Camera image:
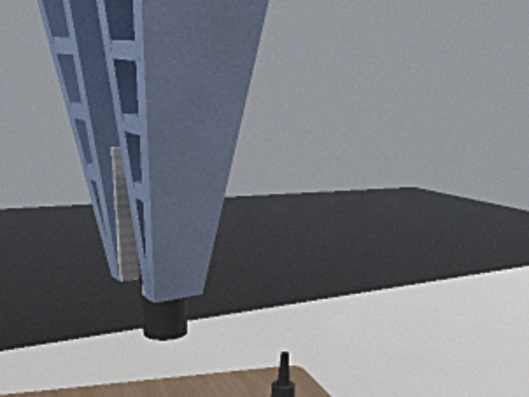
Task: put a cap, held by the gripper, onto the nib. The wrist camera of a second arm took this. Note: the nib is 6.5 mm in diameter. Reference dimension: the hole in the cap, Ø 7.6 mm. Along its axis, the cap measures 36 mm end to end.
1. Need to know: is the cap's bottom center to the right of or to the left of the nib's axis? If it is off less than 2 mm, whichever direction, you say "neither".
left
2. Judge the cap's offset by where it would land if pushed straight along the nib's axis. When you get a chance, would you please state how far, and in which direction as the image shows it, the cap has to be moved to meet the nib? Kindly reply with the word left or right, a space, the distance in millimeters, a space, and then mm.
right 29 mm
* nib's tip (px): (284, 352)
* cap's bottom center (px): (165, 334)
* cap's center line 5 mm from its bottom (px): (164, 314)
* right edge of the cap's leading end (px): (187, 333)
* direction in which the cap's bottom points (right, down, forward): [-0.01, 0.94, 0.33]
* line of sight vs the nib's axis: 69 degrees
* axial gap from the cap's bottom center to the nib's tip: 3 mm
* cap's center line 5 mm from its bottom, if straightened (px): (165, 314)
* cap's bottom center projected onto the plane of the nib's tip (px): (165, 347)
